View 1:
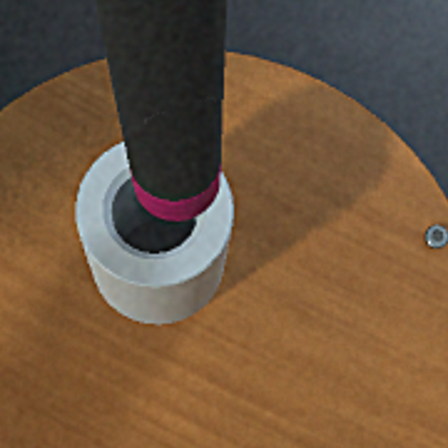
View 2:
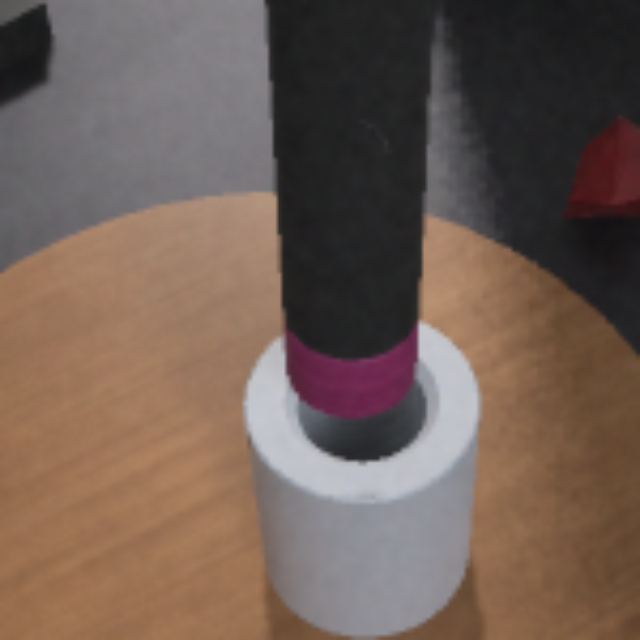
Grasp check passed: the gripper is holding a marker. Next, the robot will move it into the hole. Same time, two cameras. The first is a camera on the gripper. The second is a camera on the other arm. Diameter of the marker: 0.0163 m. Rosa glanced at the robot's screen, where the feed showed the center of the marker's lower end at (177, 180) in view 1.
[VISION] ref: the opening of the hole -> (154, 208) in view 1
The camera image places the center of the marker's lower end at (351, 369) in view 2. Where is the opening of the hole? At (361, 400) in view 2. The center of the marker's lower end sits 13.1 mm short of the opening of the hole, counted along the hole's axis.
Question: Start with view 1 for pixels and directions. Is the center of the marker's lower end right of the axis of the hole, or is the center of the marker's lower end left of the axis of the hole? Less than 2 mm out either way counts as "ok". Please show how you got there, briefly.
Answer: Leading end at (177, 180), hole at (154, 208)
Gap along the axis ≈ 13.1 mm
Pushed straight in, it lands at (176, 202)
Its miss has a component of 22.4 px right
Scale that way ≈ 5.03 px/mm
Offset = 22.4 / 5.03 = 4.5 mm
Final answer: right
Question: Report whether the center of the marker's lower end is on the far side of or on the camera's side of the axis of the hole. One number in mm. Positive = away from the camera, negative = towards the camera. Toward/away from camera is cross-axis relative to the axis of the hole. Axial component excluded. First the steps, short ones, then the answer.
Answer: View 1: leading end at (177, 180), hole at (154, 208)
View 2: leading end at (351, 369), hole at (361, 400)
Let g be the gap along the axis, d the offset away from view 1's camera, and s the offset to the right in view 1
s ≈ 4.4 mm
In view 1 it looks 5.0 mm out along the axis: 0.3 g + 0.95 d - 0.04 s = 5.0
In view 2 it looks 3.8 mm out along the axis: 0.57 g - 0.41 d - 0.71 s = 3.8
Solving: g = 13.1 mm, d = 1.3 mm
Final answer: 1.3
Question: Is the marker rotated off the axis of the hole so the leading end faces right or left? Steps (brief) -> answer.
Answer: Leading end at (177, 180)
50 mm back along its center line: (166, 58)
If it were straight, that would be at (179, 60)
The difference has a component of 13.2 px left
At about 7.21 px/mm, that's 13.2 / 7.21 = 1.8 mm
Its rear end leans asin(1.8 / 50) = 2° that way, so its leading end points right
Final answer: right
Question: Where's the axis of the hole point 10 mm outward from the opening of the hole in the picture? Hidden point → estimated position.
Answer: (153, 192)
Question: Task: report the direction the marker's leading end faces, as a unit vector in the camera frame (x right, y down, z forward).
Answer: [-0.13, 0.40, 0.91]
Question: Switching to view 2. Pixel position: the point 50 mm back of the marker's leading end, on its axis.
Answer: (350, 66)
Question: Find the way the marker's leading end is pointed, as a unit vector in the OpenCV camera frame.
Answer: [0.04, 0.55, 0.83]
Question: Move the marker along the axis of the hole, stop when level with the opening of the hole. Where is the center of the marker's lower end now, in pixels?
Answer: (353, 428)
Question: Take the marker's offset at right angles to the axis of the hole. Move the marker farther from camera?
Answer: Yes
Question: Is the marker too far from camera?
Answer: No
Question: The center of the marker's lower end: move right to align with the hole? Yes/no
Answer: yes
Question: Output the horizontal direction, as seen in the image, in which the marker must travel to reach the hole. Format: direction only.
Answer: right
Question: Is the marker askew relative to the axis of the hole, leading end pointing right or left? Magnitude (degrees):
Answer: left, 1 deg
